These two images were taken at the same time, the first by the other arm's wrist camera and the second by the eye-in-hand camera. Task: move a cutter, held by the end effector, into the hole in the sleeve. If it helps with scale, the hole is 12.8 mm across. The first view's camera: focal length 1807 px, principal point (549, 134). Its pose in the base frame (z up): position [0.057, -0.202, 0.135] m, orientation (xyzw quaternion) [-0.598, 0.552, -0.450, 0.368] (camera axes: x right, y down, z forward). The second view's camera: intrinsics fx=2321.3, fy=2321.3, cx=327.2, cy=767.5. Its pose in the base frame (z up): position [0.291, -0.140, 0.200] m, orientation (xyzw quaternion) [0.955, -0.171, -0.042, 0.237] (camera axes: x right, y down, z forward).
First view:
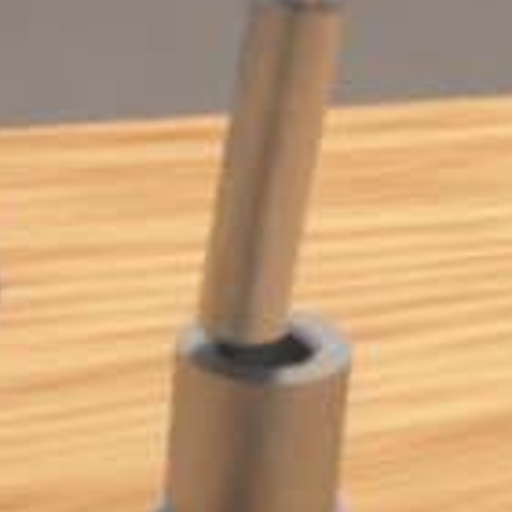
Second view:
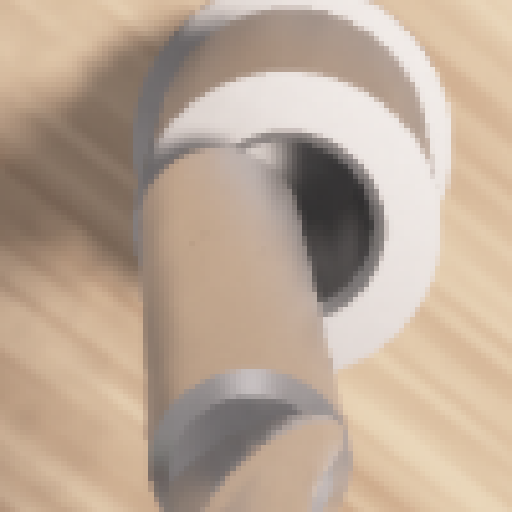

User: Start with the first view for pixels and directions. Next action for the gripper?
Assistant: Swing the cutter's back end 4.8° to the left and 2.8° nearer to the camera, pivoting on its leading end. Shift the cutter 3.4 mm to the right and 3.8 mm further from the camera. Then push it straight in.
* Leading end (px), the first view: (238, 332)
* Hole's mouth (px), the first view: (264, 343)
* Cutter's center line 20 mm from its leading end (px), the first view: (264, 186)
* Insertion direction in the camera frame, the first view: [-0.13, 0.94, 0.32]
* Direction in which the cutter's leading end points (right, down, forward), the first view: [-0.21, 0.94, 0.26]
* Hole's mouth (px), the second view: (287, 229)
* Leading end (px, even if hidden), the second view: (218, 222)
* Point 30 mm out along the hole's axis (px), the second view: (280, 354)
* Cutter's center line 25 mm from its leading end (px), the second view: (234, 344)
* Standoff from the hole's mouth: 3.2 mm
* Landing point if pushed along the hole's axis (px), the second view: (220, 211)
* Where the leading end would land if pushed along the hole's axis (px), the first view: (236, 354)

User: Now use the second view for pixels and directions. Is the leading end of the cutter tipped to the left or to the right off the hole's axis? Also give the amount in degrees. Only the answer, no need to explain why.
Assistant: 4.6° left
